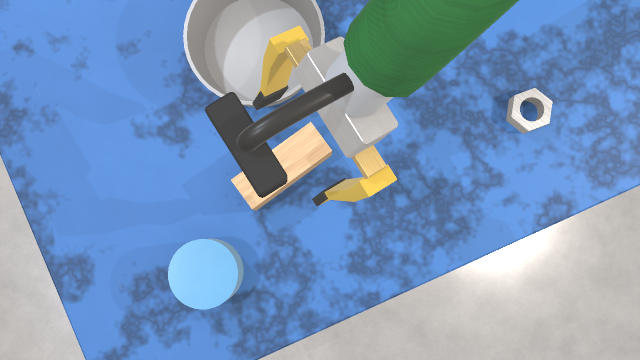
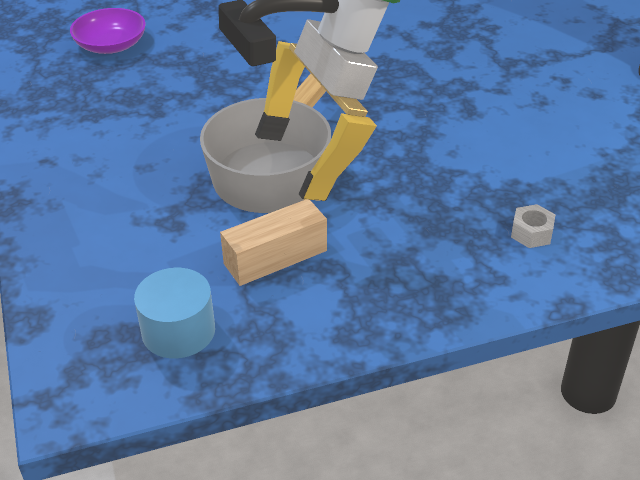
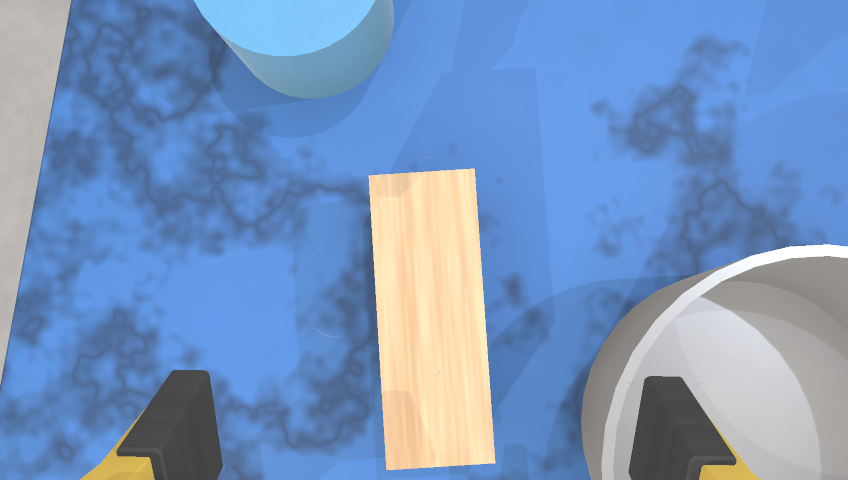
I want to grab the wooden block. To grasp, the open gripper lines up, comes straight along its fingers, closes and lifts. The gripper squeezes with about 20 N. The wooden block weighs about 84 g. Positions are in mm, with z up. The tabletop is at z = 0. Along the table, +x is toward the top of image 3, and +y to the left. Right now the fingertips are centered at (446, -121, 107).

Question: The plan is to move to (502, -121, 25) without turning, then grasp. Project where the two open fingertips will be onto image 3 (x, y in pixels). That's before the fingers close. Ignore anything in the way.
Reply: (299, 205) and (552, 208)

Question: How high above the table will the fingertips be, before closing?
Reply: 25 mm

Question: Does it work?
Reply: Yes
